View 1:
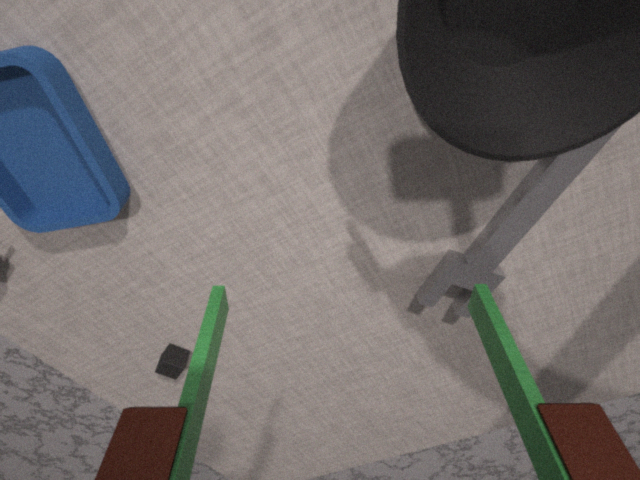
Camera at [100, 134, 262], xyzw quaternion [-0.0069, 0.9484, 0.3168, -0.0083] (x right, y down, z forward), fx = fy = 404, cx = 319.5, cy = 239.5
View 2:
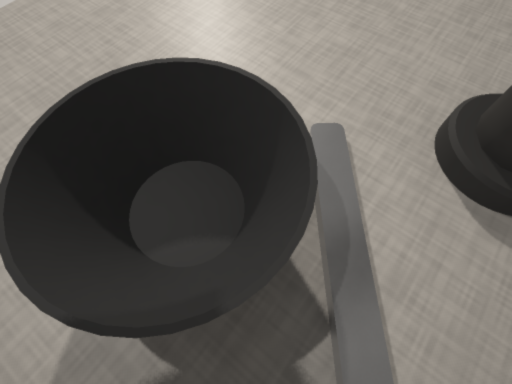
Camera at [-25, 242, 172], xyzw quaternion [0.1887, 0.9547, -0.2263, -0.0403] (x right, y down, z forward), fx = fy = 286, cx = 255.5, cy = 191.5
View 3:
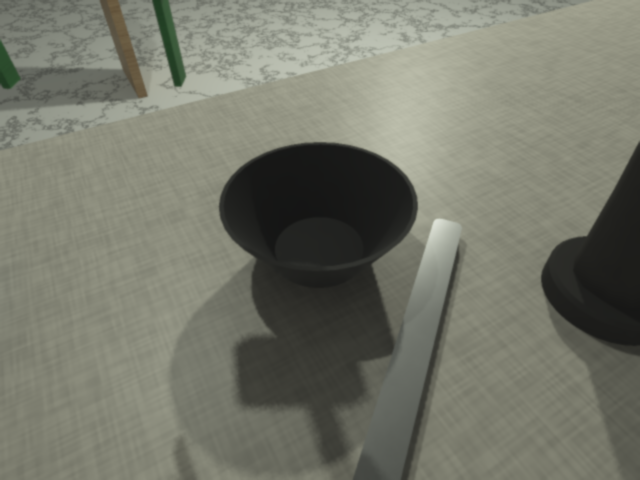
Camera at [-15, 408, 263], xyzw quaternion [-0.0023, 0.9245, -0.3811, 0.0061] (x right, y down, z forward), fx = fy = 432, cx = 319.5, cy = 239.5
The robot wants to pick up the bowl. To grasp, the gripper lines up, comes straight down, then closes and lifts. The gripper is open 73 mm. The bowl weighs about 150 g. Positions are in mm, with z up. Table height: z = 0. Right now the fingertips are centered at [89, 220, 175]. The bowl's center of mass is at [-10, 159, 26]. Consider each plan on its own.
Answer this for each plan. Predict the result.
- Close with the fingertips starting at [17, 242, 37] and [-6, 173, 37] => It swings in the fingers, since they grip too far from its center of mass.
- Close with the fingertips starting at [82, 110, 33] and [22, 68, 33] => The fingers miss it, and close on air.
